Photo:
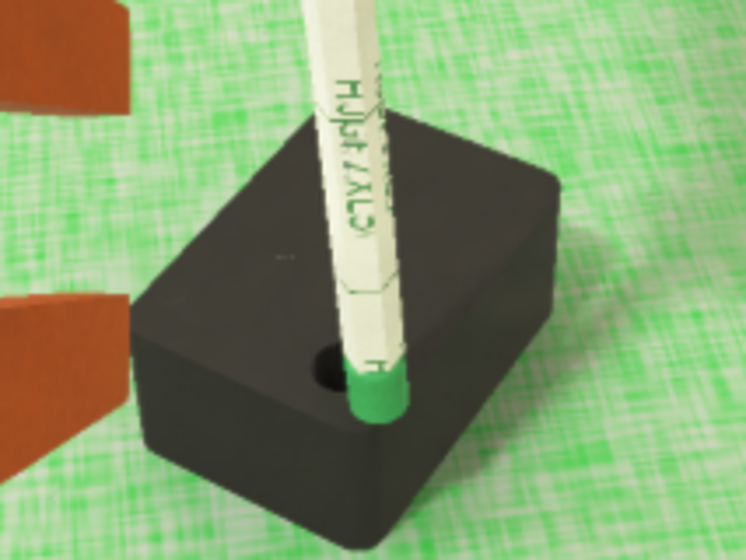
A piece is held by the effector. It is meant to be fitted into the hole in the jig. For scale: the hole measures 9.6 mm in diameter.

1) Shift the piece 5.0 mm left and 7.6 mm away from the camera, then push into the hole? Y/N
No. Tilt the piece's tail end 3° right, pivoting on its leading end. Then make that move, and slide it straight in.
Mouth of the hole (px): (343, 367)
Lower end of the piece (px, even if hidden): (379, 405)
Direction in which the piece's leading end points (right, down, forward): [0.09, 0.72, 0.69]
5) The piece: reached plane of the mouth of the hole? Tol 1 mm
Yes
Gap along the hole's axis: 0.3 mm
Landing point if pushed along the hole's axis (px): (379, 406)
